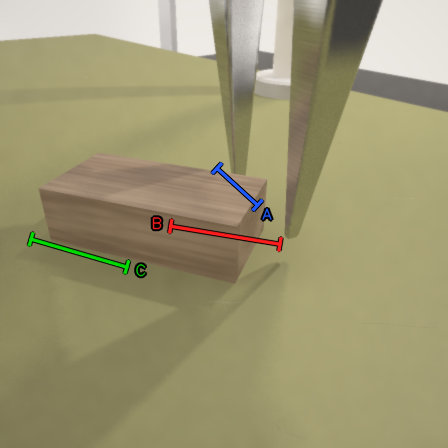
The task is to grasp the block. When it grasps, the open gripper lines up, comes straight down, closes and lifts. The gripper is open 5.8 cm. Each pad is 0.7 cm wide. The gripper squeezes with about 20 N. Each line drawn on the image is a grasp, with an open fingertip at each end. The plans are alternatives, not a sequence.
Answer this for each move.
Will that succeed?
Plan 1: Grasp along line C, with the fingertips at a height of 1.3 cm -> No
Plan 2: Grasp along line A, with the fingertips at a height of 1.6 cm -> No
